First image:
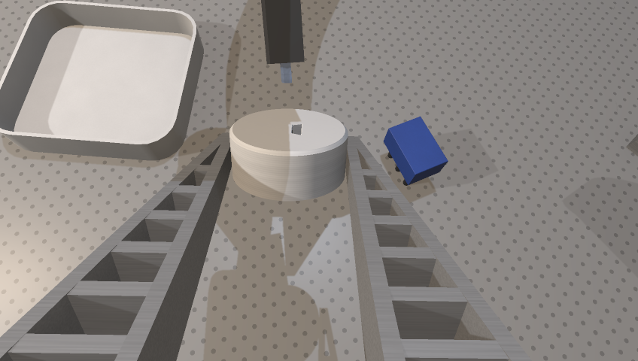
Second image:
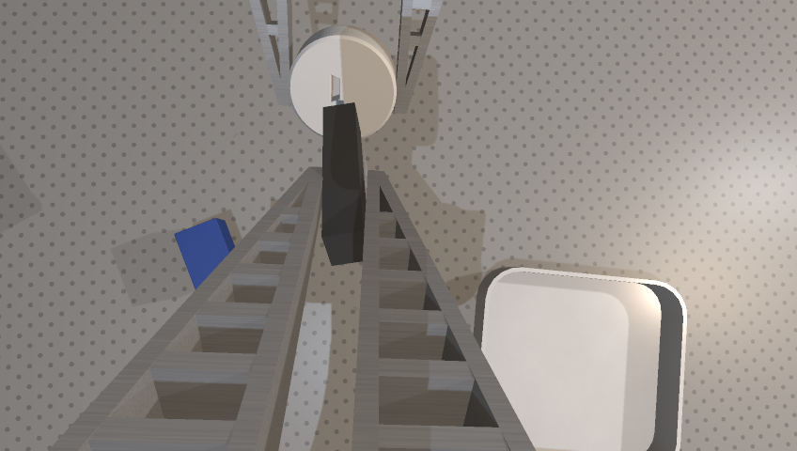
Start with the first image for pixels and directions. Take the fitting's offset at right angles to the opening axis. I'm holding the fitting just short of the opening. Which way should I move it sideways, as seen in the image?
Right.
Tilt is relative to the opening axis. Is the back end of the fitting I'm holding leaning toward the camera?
No.
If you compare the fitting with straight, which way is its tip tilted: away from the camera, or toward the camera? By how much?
Toward the camera, 12.9 degrees
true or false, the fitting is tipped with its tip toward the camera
true
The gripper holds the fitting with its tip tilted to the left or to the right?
The tip is tilted to the right.
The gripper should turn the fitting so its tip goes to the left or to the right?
So the tip goes to the left.
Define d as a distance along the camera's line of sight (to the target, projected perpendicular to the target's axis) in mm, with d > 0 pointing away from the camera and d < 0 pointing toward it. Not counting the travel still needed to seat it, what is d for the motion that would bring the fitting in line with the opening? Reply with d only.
-1.8
